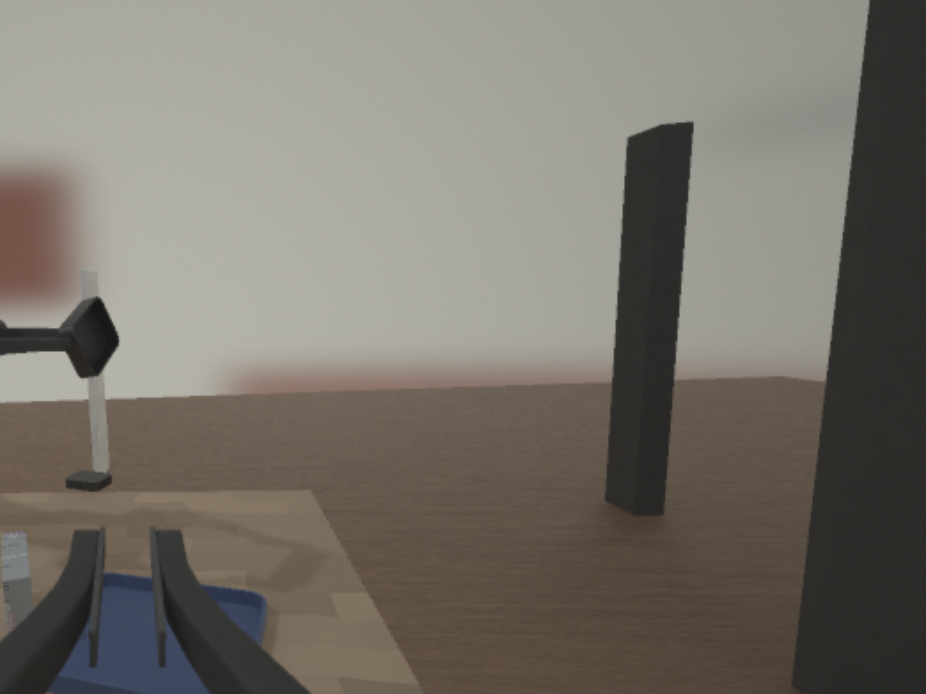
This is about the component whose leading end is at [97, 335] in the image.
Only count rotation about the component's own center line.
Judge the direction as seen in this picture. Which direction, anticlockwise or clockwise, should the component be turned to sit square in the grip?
Clockwise
